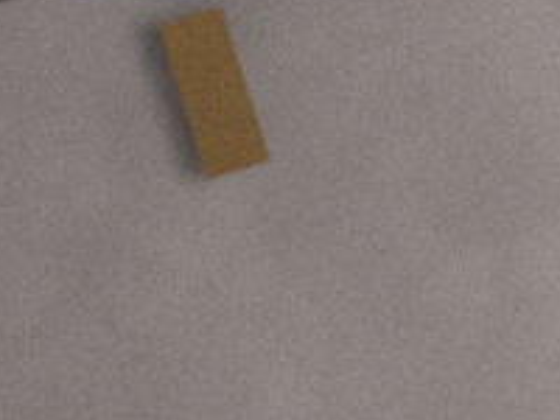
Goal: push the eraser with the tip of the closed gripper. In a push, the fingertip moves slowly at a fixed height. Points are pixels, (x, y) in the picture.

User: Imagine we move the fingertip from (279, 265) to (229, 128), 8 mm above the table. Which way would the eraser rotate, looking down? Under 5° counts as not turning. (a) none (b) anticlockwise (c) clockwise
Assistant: a
